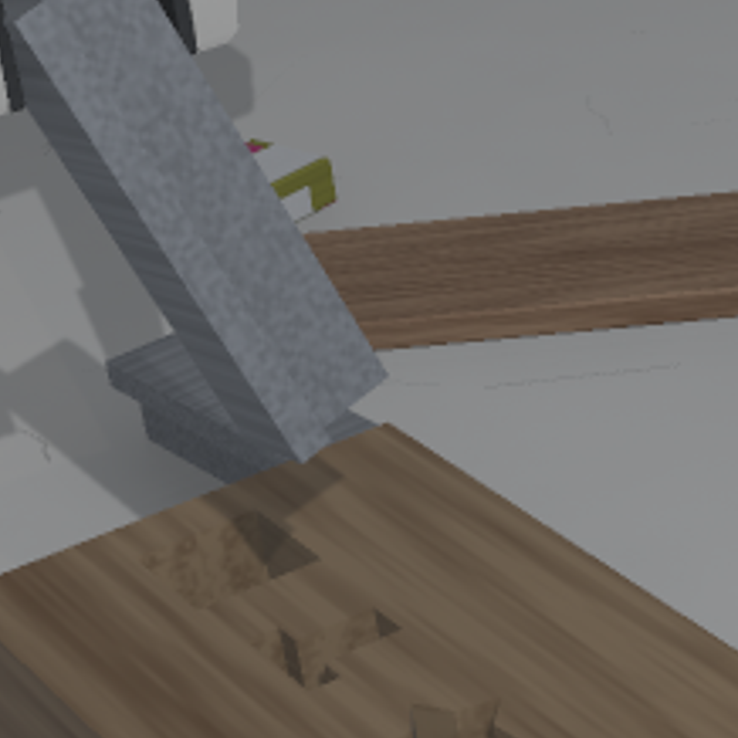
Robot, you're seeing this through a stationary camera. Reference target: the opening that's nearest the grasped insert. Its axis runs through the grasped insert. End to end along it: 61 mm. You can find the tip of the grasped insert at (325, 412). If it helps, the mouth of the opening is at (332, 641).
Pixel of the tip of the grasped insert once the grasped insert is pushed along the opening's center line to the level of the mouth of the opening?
(366, 645)
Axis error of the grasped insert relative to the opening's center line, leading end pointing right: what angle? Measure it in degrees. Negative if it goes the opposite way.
21
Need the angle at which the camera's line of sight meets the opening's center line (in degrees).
59°
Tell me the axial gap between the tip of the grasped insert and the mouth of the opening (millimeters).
33.9 mm
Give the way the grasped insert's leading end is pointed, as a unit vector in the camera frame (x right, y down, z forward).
[0.46, 0.73, 0.51]
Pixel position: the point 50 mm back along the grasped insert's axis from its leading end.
(102, 62)
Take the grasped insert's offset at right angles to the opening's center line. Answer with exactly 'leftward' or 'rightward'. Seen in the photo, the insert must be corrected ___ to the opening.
leftward
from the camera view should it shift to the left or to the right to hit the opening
to the left
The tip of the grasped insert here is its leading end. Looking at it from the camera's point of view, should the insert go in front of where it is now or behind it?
behind
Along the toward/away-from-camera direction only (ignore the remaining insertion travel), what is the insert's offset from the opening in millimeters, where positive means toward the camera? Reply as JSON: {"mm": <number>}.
{"mm": 2.5}
